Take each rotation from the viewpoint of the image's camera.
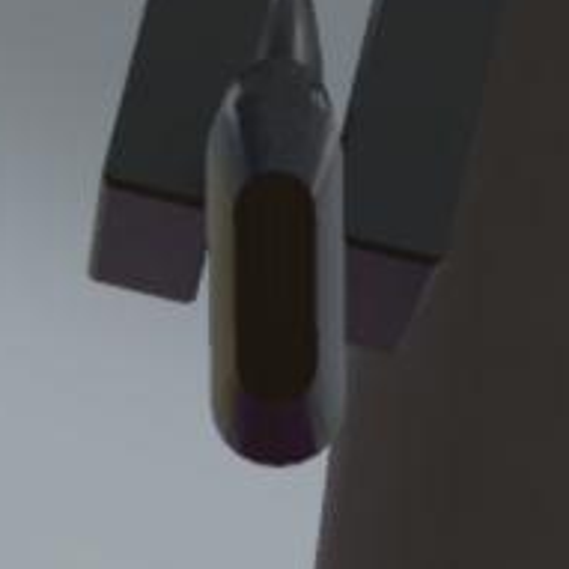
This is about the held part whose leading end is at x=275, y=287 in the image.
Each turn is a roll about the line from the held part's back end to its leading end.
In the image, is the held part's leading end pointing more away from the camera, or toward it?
toward
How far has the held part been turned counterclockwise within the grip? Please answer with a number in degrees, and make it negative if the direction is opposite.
15
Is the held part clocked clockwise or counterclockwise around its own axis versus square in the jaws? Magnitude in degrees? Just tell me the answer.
15° counterclockwise
